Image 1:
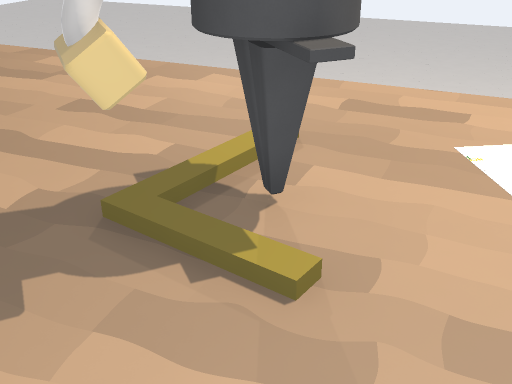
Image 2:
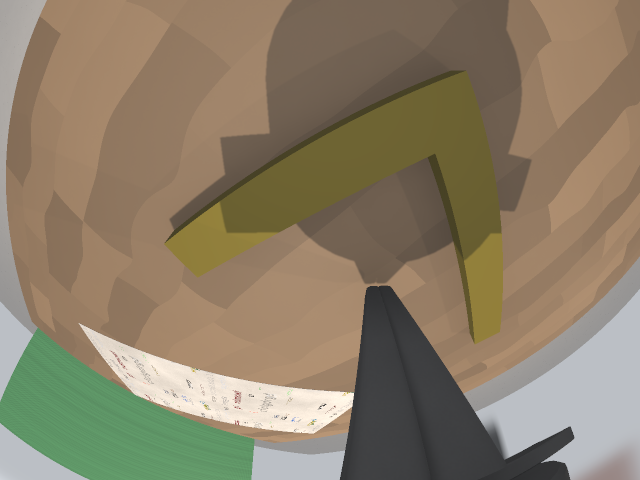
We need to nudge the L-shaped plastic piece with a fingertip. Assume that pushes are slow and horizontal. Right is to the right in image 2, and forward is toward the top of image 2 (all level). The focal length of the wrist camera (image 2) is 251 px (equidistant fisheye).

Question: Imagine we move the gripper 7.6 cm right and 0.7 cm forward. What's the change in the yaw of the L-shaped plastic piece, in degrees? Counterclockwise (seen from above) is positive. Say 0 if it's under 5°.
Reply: 15

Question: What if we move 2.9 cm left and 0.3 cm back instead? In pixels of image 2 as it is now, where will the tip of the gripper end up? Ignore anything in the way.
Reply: (316, 296)

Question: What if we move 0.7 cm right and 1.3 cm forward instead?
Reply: (396, 269)
